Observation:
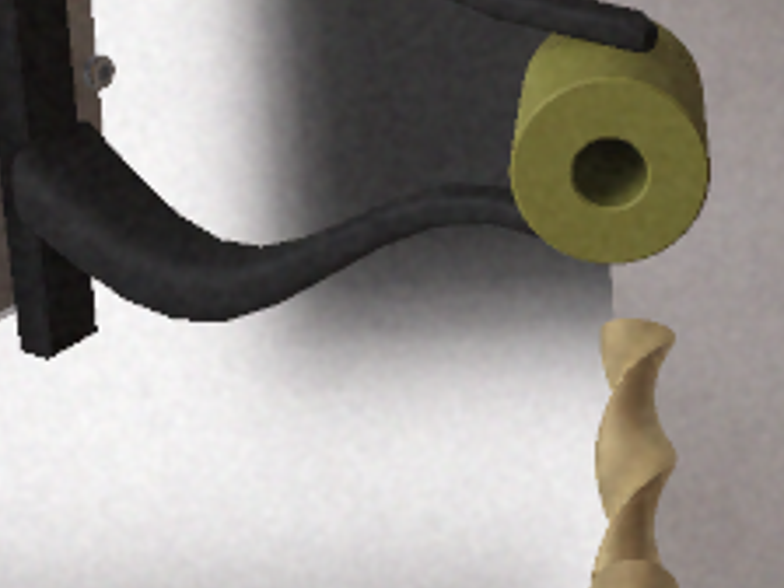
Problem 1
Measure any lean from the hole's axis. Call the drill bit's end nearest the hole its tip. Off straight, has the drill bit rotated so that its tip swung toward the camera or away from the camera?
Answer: Toward the camera
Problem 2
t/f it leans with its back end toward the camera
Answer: false
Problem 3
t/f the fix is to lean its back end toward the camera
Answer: true
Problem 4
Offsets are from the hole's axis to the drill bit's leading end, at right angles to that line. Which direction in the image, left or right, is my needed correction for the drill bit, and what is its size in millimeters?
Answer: Left, 3 mm
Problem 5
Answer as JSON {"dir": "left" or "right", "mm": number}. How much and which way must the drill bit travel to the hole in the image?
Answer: {"dir": "left", "mm": 3}
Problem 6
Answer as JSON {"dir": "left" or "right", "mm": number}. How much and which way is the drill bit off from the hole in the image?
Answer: {"dir": "right", "mm": 3}
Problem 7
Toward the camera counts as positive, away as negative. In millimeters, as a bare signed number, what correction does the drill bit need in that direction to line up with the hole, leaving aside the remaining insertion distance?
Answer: 8
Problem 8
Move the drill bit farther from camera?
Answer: No
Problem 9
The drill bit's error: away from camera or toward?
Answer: Away from the camera.
